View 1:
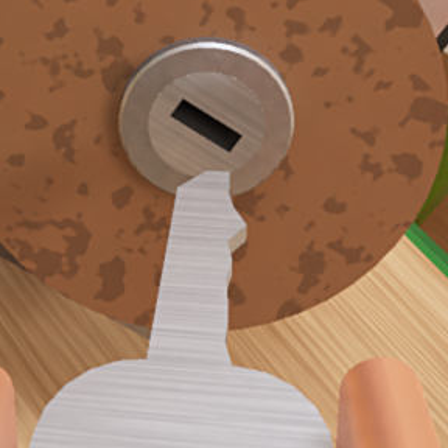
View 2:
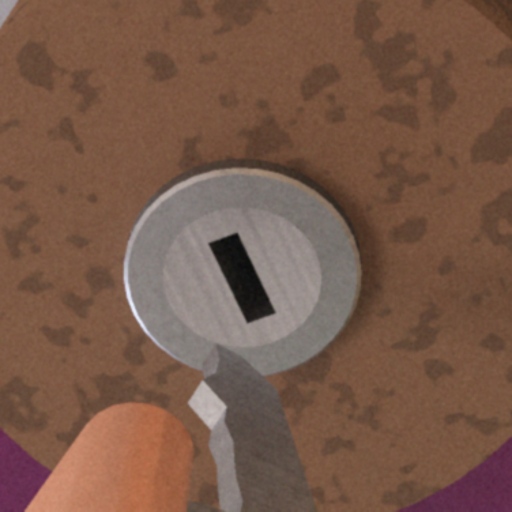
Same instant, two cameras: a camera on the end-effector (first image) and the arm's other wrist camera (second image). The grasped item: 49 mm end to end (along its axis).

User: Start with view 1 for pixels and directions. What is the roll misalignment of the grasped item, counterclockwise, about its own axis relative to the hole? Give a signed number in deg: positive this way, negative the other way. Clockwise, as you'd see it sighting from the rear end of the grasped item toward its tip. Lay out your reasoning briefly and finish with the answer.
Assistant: Across its tip, its midline runs from (207, 178) to (229, 179)
Matched to the hole, that would run from (208, 173) to (227, 184)
So it's rolled about 34° counterclockwise
Answer: 34
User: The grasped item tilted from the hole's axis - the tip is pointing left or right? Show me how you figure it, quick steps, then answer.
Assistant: Tip at (218, 179)
30 mm back along its center line: (187, 418)
If it were straight, that would be at (229, 369)
The difference has a component of 44.9 px left
At about 12.56 px/mm, that's 44.9 / 12.56 = 3.6 mm
Its rear end leans asin(3.6 / 30) = 7° that way, so its tip points right
Answer: Right
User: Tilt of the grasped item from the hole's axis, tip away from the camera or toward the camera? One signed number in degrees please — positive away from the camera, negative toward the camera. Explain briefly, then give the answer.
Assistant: If it were straight, the grasped item would be seen about 29° from end-on
It's seen about 40° from end-on
Its rear end leans 40 - 29 = 11° away from the camera, so its tip points toward the camera
Answer: -11
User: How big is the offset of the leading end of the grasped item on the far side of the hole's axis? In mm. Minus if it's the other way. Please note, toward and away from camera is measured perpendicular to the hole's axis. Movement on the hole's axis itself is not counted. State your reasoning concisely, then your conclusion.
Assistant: View 1: tip at (218, 179), hole at (206, 125)
View 2: tip at (221, 360), hole at (242, 278)
Let g be the gap along the axis, d the offset away from view 1's camera, and s the offset to the right in view 1
s ≈ 1.0 mm
In view 1 it looks 5.7 mm out along the axis: 0.44 g + 0.9 d - 0.01 s = 5.7
In view 2 it looks 6.5 mm out along the axis: 0.5 g - 0.79 d - 0.36 s = 6.5
Solving: g = 13.4 mm, d = -0.2 mm
Answer: -0.2
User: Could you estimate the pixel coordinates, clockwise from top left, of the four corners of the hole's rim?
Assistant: (182, 98), (243, 135), (229, 152), (169, 115)
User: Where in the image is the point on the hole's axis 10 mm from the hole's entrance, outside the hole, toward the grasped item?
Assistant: (208, 166)
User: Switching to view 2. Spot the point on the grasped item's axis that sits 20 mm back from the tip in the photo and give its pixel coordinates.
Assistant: (260, 504)
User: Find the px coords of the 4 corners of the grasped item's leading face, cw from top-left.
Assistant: (215, 343), (241, 355), (227, 377), (201, 364)
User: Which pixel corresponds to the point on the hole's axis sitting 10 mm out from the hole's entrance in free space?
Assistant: (236, 340)
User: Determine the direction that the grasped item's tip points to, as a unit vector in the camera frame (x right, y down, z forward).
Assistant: [-0.19, -0.24, 0.95]
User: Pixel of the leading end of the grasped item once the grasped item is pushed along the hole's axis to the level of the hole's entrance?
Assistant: (231, 275)
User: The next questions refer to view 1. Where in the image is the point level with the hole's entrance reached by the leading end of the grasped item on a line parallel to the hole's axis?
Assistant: (214, 123)
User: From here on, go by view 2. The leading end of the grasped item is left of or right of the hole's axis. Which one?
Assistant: Left
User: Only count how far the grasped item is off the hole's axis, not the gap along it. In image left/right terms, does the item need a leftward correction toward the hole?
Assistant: No
